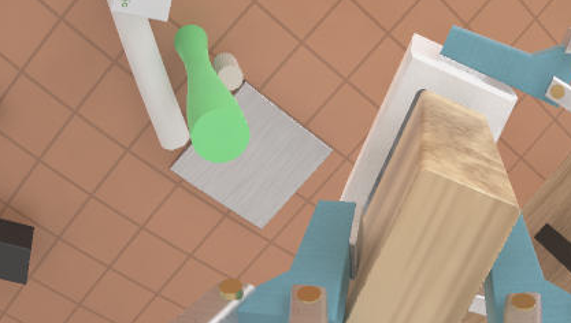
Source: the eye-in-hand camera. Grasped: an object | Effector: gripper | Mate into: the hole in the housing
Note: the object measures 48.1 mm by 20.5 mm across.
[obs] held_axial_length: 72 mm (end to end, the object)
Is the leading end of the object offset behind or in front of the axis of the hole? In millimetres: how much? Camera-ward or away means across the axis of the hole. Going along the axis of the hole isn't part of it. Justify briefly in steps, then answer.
Leading end at [421, 174], hole at [418, 173]
Gap along the axis ≈ 5.7 mm
Pushed straight in, it lands at [421, 168]
Its miss has a component of 5.3 px toward the viewer
Scale that way ≈ 3.11 px/mm
Offset = 5.3 / 3.11 = 1.7 mm
So: in front, 1.7 mm

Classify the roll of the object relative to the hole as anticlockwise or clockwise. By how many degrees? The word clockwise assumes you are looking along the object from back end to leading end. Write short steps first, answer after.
Across its leading end, its midline runs from [389, 160] to [453, 187]
Matched to the hole, that would run from [389, 160] to [453, 187]
So it's rolled about 0°
So: 0°

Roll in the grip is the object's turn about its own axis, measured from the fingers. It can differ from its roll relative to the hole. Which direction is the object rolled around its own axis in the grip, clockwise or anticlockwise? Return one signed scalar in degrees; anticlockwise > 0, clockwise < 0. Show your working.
Across its leading end, its midline runs from [389, 160] to [453, 187]
Square in the fingers, that would run from [386, 173] to [456, 175]
So it's rolled about 22° clockwise
So: -22

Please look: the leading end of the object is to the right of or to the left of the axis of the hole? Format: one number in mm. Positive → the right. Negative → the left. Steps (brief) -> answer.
Leading end at [421, 174], hole at [418, 173]
Gap along the axis ≈ 5.7 mm
Pushed straight in, it lands at [421, 168]
Its miss has a component of 2.8 px to the right
Scale that way ≈ 3.3 px/mm
Offset = 2.8 / 3.3 = 0.8 mm
So: +0.8
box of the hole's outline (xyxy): [354, 86, 486, 253]
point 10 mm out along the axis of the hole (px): [418, 184]
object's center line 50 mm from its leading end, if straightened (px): [419, 245]
